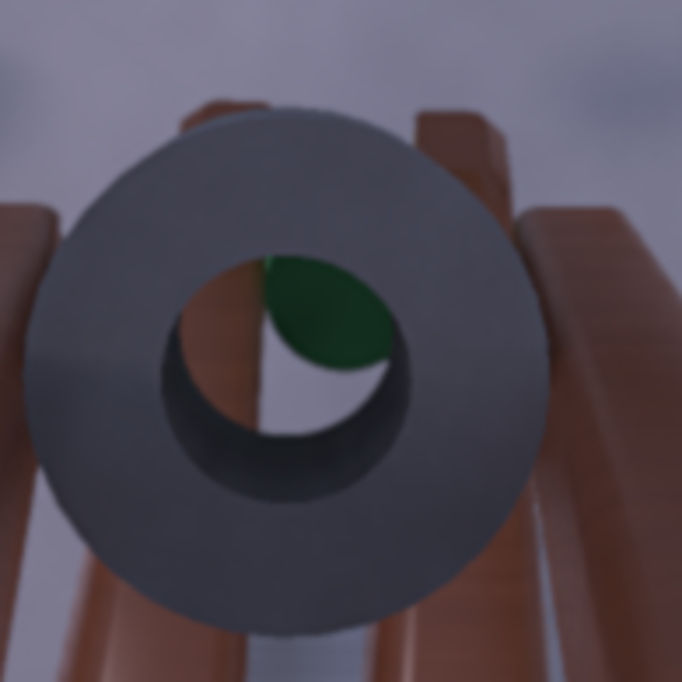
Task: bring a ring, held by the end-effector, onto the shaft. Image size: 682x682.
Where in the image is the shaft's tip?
[345, 291]
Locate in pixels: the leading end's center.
[286, 329]
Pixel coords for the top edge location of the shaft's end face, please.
[345, 210]
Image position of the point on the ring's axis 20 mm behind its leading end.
[286, 379]
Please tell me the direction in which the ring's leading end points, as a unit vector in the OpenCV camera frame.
[0.01, -0.10, 1.00]
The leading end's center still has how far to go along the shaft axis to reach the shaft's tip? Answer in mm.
Unclear when looking along the axis: probably 0 to 7 mm. A side view would help.
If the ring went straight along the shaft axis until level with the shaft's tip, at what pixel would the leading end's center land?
[286, 324]
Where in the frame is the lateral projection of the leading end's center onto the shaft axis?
[346, 295]
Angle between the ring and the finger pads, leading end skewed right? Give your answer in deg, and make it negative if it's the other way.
0
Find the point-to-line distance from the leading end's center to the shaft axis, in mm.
4 mm
